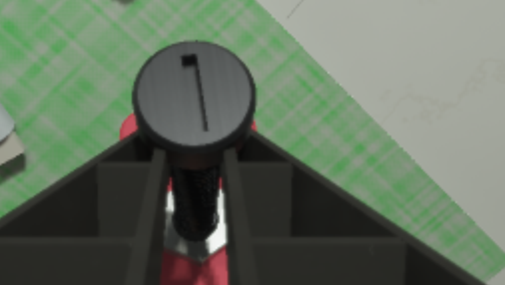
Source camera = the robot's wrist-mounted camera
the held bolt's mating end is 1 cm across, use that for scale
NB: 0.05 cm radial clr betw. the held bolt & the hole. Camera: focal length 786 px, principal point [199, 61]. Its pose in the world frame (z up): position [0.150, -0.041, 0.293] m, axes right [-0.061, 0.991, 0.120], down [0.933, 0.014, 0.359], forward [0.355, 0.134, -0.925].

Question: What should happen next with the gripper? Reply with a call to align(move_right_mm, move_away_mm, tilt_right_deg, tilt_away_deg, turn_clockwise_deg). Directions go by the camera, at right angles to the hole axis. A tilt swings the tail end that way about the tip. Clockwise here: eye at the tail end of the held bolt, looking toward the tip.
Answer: align(0.0, 0.7, 2, 1, 0)
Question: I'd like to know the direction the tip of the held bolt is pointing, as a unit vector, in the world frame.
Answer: [0.74, 0.13, -0.66]
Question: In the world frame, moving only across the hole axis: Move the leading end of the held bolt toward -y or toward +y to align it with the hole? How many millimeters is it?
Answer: +y, 0.1 mm
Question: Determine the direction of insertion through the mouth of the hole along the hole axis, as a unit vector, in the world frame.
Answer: [0.75, 0.10, -0.66]
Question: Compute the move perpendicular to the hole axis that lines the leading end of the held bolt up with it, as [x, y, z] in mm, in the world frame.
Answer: [-0.5, 0.1, -0.5]
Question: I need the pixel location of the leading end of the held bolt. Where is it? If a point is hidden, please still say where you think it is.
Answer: [196, 213]
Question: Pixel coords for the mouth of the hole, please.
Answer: [195, 218]
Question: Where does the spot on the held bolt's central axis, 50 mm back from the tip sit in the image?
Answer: [194, 130]
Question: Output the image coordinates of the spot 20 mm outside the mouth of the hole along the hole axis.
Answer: [197, 190]
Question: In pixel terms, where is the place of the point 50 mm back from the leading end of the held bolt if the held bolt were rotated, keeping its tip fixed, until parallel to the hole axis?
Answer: [203, 127]
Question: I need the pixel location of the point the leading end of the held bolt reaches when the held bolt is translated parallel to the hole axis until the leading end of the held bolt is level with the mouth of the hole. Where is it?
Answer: [195, 221]
